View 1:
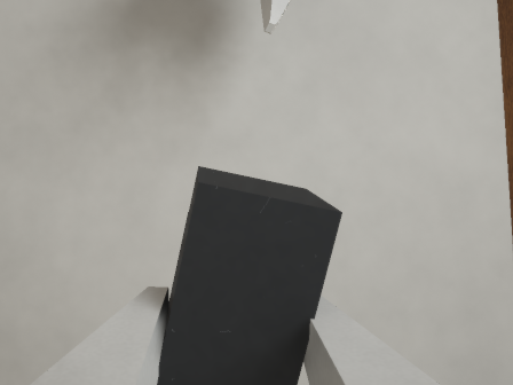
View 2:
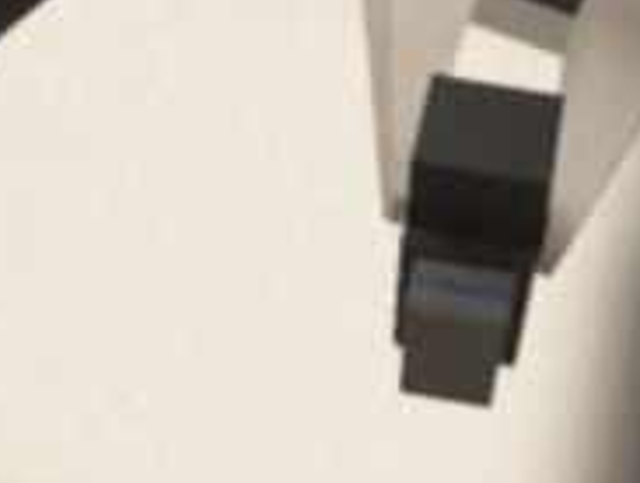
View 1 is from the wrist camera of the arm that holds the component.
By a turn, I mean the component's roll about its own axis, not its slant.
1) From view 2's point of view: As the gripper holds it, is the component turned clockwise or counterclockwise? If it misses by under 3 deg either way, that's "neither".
Counterclockwise
